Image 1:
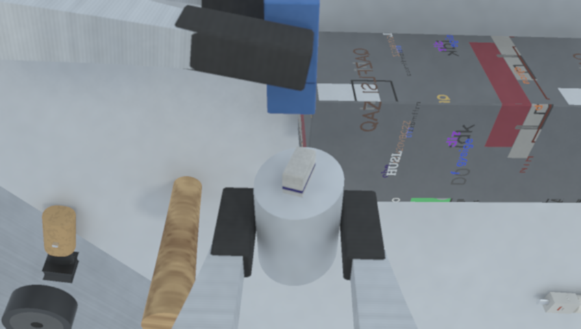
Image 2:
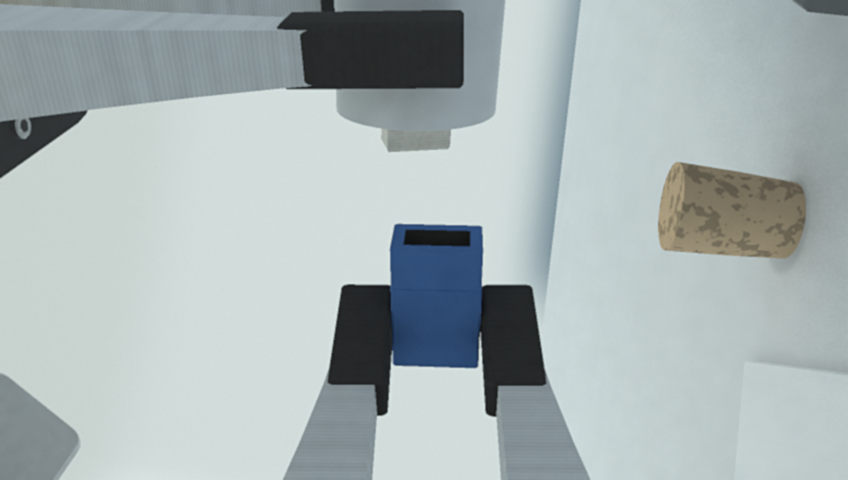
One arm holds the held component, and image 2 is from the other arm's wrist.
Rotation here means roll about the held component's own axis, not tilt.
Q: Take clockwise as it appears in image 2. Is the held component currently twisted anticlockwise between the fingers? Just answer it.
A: Yes

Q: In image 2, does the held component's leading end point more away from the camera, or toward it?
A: Away
